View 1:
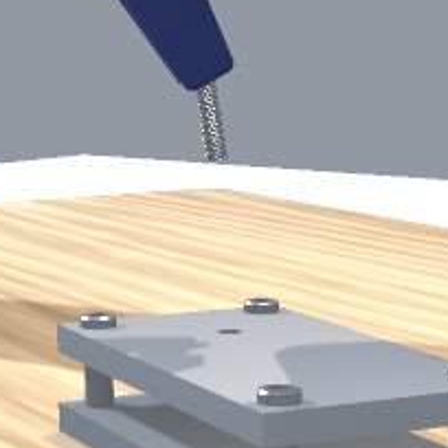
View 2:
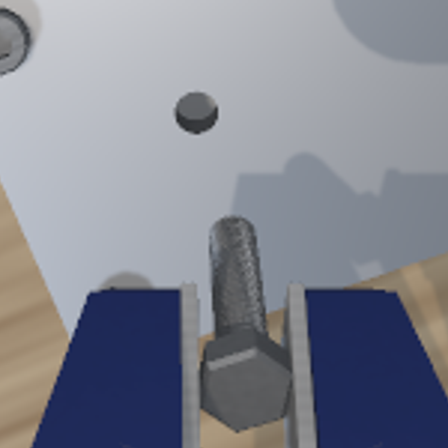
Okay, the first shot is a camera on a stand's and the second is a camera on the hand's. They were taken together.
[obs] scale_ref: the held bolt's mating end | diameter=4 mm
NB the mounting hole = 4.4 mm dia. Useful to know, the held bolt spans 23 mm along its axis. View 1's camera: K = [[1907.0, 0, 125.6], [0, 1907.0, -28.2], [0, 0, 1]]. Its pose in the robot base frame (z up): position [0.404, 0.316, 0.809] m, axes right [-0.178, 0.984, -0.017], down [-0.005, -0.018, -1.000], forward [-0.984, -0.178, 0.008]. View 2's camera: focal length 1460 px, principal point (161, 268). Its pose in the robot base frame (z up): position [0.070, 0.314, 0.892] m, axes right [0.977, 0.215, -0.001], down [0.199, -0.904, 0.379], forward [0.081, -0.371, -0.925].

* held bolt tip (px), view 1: (217, 159)
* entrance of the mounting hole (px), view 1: (229, 331)
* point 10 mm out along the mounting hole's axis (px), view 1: (228, 272)
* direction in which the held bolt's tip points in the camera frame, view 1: [0.15, 0.99, 0.00]
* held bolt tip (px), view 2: (232, 235)
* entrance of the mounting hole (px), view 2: (196, 112)
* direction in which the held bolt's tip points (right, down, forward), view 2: [0.00, -0.50, 0.87]
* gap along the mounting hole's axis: 29.4 mm
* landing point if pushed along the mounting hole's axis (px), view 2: (219, 130)
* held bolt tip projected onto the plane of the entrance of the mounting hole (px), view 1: (220, 334)

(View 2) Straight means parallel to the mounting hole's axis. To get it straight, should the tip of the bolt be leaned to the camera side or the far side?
Lean it 8° to the far side.

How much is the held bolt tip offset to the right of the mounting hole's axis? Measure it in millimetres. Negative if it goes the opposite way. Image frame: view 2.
2.1

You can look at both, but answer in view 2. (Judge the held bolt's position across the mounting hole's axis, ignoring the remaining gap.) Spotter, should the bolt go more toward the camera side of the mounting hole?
Yes

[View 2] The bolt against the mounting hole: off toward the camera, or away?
away

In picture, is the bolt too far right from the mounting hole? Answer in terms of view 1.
No

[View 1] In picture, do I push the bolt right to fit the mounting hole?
Yes
